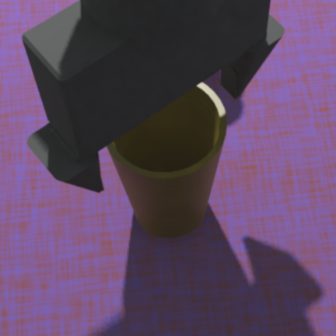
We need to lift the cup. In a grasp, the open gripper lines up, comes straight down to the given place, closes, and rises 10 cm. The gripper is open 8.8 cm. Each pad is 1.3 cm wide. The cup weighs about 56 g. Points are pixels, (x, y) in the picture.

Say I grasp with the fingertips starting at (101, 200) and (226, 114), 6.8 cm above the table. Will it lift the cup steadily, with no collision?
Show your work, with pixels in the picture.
Way in: clear.
The fingers overlap it by 2.8 cm from their tips.
Width at the pads: 6.3 cm
Once gripped, the pads press on it about 5° from head-on.
Weight: about 56 g
Center of mass: (167, 169), 0.3 cm horizontally from the middle of where it's gripped
The pads can hold that.
Answer: Yes.
